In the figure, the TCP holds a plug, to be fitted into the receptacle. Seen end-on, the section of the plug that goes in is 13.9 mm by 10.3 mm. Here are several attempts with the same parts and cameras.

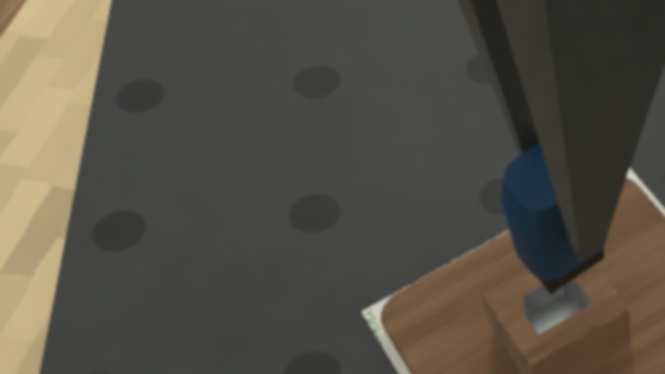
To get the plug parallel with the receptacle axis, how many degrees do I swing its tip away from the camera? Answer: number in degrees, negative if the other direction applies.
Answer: -8
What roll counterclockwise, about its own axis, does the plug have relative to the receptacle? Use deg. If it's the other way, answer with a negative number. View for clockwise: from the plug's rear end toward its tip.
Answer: 3
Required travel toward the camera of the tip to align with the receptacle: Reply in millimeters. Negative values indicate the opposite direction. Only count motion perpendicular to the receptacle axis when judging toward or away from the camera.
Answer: 1.6
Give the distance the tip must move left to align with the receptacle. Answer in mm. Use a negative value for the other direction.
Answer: 3.8

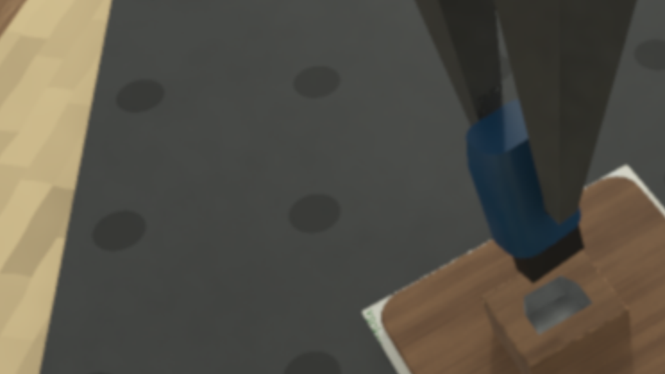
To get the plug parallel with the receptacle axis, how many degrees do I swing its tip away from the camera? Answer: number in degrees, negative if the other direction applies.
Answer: 11
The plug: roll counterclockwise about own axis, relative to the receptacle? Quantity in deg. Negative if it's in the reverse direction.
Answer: 8
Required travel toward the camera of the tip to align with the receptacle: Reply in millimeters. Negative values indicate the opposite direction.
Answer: 4.7

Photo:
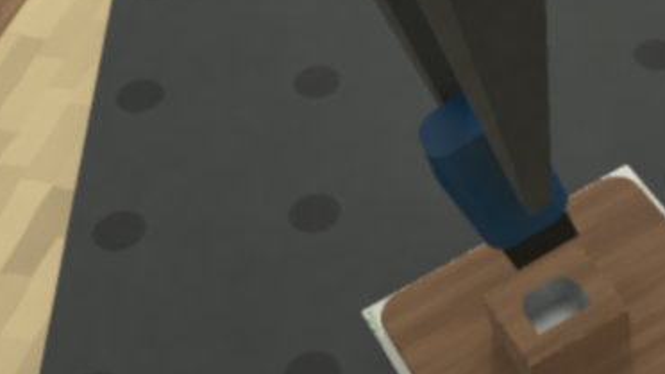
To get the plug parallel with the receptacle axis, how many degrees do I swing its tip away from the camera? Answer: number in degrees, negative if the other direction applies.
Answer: 5
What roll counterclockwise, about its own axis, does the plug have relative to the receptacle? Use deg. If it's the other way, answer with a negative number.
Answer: -10
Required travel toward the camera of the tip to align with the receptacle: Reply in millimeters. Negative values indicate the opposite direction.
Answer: -0.1
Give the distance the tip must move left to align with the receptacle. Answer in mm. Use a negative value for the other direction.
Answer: 0.1

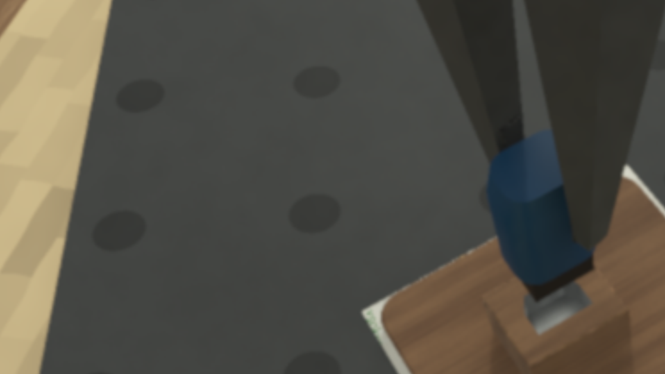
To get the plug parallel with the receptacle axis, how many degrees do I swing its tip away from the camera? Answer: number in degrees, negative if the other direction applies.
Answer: -3
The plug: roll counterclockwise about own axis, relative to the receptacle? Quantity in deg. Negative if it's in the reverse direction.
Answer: 0
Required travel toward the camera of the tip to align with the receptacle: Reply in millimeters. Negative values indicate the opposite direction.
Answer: -2.6
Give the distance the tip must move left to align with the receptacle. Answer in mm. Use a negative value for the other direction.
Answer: 1.1
